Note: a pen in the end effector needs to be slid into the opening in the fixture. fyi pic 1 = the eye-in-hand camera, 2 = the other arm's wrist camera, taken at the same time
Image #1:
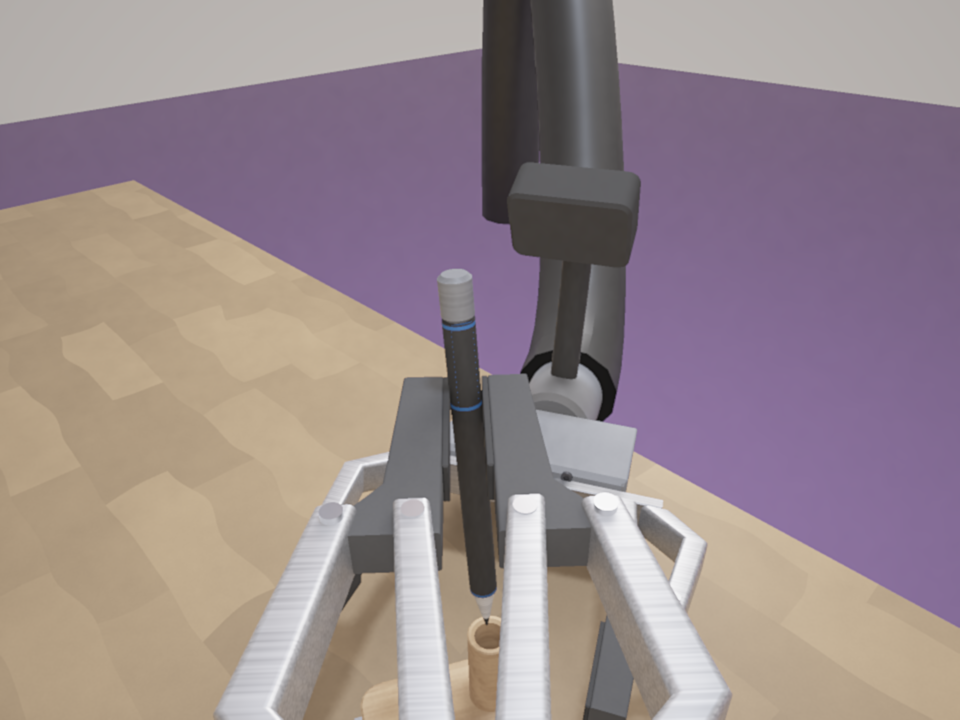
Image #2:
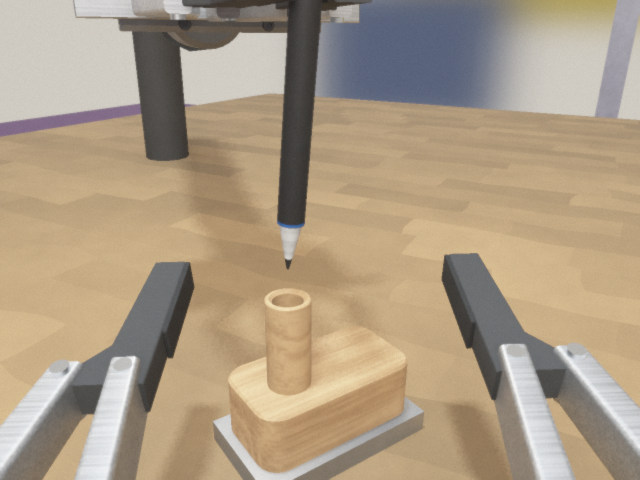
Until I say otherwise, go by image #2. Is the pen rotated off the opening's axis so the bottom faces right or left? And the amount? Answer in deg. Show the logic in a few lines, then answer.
Bottom at (287, 268)
50 mm back along its center line: (299, 95)
If it were straight, that would be at (284, 93)
The difference has a component of 14.4 px right
At about 3.89 px/mm, that's 14.4 / 3.89 = 3.7 mm
Its tail end leans asin(3.7 / 50) = 4° that way, so its bottom points left
So: Left, 4°
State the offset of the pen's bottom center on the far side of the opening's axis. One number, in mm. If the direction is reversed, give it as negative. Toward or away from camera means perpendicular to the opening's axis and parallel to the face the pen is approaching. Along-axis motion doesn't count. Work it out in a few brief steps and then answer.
Image #2: bottom at (287, 268), opening at (287, 298)
Image #1: bottom at (486, 624), opening at (489, 634)
Let g be the gap along the axis, d the offset away from image #2's camera, and s the offset to the right in image #2
s ≈ 0.1 mm
In image #2 it looks 8.6 mm out along the axis: 0.89 g + 0.46 d = 8.6
In image #1 it looks 2.7 mm out along the axis: 0.6 g - 0.78 d + 0.19 s = 2.7
Solving: g = 8.2 mm, d = 2.9 mm
So: 2.9
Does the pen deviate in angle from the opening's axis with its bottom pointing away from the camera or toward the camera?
Away
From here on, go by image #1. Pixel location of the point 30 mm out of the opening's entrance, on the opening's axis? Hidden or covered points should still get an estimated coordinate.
(488, 566)
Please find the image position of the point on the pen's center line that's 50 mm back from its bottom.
(474, 489)
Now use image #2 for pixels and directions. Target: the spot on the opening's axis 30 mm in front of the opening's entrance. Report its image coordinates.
(286, 200)
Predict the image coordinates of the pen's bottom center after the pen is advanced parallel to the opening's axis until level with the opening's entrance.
(288, 293)
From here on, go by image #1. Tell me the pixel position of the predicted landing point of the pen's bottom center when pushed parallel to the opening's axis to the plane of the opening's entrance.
(487, 641)
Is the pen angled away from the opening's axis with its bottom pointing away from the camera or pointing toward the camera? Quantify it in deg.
Toward, 5°
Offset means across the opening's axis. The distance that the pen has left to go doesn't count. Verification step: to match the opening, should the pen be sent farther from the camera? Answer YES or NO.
YES
